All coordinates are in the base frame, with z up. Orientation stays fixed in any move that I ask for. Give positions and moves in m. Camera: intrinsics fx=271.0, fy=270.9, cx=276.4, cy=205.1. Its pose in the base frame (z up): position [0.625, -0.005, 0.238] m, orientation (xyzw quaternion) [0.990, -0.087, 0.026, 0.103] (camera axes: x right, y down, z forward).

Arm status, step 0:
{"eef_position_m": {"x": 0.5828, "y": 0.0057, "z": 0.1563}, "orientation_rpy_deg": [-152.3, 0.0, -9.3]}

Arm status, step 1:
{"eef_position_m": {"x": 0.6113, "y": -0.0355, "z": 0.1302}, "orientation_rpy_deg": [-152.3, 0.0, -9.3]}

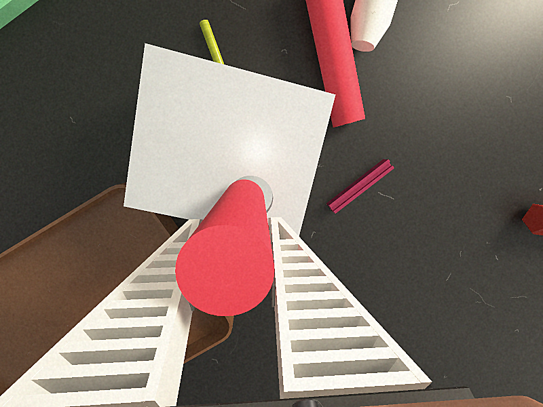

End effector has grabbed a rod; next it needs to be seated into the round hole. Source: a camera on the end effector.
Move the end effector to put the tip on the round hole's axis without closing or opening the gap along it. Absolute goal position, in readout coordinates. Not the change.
{"x": 0.6153, "y": -0.0359, "z": 0.1302}

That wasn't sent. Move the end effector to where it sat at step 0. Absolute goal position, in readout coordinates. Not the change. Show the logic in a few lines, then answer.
Now at {"x": 0.6113, "y": -0.0355, "z": 0.1302}
Move by {"x": -0.0285, "y": 0.0412, "z": 0.0261}
x: 0.6113 - 0.0285 = 0.5828
y: -0.0355 + 0.0412 = 0.0057
z: 0.1302 + 0.0261 = 0.1563
Answer: {"x": 0.5828, "y": 0.0057, "z": 0.1563}

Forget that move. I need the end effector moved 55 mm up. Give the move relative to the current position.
{"x": 0.0000, "y": 0.0000, "z": 0.0550}
